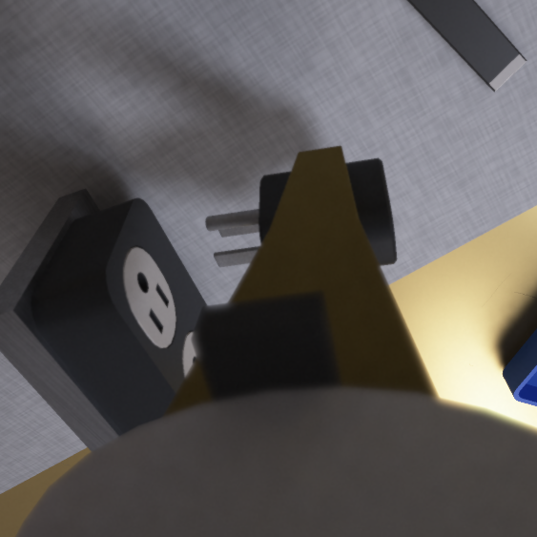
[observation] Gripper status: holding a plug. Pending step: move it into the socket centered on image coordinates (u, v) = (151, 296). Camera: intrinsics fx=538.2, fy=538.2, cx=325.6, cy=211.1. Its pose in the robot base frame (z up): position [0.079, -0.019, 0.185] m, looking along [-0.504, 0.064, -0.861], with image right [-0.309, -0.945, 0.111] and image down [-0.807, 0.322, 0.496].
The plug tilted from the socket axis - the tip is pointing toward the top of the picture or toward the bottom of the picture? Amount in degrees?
11 degrees up
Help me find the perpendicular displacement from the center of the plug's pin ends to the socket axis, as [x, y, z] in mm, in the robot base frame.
[-6.7, 0.0, 12.6]
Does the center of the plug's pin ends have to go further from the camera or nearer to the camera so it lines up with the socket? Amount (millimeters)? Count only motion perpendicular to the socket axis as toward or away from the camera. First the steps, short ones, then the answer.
Tip at [212, 235], socket at [151, 296]
Gap along the axis ≈ 22.7 mm
Pushed straight in, it lands at [148, 257]
Its miss has a component of 9.4 px further from the camera
Scale that way ≈ 1.27 px/mm
Offset = 9.4 / 1.27 = 7.4 mm
So: 7.4 mm nearer
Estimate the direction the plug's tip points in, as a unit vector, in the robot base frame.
[0.15, 0.98, -0.10]
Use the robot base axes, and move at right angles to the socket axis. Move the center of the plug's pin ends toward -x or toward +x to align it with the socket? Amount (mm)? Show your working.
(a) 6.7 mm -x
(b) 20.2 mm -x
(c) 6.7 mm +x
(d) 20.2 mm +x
Move toward the bottom of the picture ≈ 12.2 mm, along [-0.86, 0.00, 0.51]
Move further from the camera ≈ -7.4 mm, along [-0.51, 0.00, -0.86]
x: 12.2 × -0.86 + -7.4 × -0.51 = -6.7 mm
So: a
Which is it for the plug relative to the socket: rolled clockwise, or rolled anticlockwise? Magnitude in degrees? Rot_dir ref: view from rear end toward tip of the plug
17 degrees anticlockwise
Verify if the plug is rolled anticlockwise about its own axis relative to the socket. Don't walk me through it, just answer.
Yes
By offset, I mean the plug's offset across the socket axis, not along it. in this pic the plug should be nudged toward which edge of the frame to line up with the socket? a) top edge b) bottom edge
b
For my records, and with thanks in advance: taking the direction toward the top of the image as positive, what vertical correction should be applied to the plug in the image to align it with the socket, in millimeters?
-12.2 mm
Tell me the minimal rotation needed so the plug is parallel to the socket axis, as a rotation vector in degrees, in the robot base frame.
[6, 0, 9]
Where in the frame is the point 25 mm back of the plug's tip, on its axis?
[287, 224]
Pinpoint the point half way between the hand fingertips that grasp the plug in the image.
[330, 211]
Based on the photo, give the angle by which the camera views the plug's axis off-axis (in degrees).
74
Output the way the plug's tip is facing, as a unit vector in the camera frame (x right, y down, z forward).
[-0.99, 0.14, 0.07]
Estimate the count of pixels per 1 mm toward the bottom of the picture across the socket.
3.2
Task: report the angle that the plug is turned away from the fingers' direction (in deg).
90
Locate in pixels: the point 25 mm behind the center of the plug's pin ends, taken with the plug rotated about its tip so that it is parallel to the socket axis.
[284, 210]
